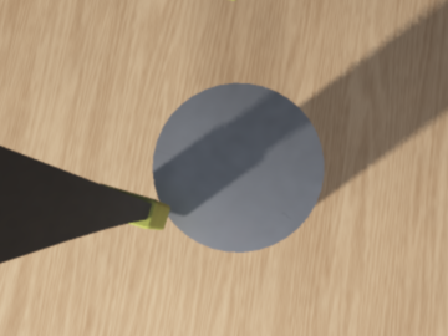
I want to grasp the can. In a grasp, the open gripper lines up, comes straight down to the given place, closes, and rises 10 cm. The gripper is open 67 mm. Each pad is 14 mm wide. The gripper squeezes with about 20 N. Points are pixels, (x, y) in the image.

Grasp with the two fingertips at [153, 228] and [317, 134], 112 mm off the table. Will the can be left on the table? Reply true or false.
false
